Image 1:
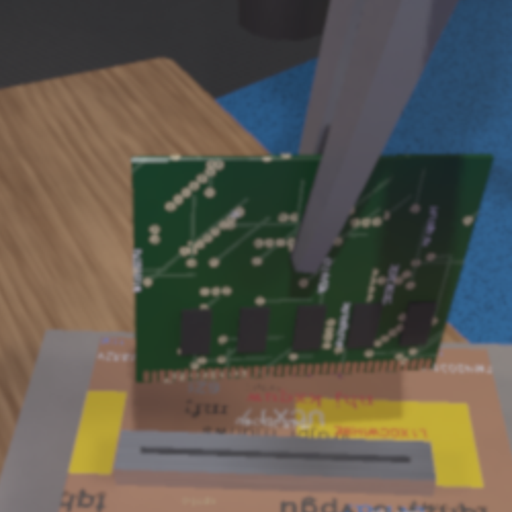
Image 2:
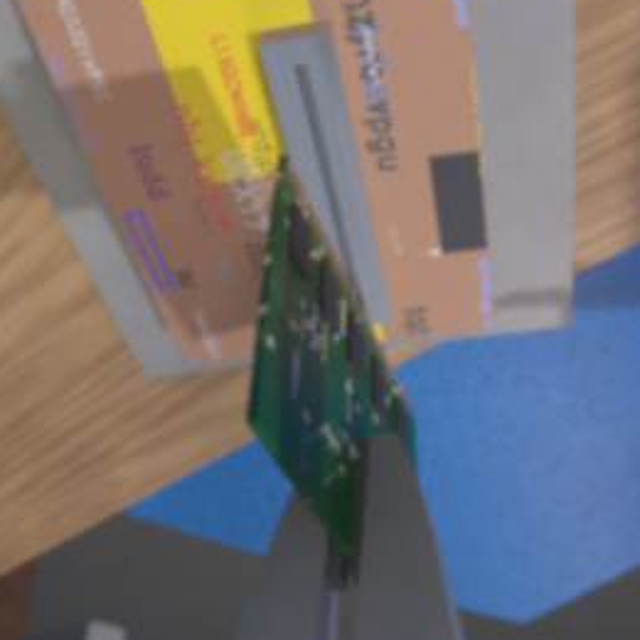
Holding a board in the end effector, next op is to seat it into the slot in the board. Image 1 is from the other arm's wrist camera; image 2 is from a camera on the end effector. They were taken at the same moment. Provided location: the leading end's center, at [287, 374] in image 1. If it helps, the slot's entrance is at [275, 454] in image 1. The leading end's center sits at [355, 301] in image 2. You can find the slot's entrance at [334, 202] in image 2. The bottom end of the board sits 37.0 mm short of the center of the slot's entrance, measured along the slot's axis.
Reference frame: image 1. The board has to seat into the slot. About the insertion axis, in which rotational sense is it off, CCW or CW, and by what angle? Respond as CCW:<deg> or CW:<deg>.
CCW:10

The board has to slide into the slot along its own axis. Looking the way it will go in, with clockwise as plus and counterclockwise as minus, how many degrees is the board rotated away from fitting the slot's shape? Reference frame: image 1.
-10°

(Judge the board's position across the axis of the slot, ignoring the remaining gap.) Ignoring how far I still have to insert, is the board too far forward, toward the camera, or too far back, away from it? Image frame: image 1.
It's too far forward.

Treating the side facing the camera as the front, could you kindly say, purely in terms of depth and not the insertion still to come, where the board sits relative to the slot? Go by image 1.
In front of it

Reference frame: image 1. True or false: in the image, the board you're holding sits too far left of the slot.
False

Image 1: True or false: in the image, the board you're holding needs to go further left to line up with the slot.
True
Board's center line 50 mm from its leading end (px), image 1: [310, 209]
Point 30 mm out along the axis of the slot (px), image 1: [278, 379]
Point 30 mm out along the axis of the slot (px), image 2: [332, 288]
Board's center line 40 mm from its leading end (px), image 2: [355, 451]
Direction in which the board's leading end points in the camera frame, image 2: [-0.05, -0.77, 0.63]
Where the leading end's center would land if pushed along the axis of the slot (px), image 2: [354, 192]
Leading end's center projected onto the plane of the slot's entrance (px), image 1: [282, 469]

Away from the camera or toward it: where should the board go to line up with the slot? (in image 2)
Away from it

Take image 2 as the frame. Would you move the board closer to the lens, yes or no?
No
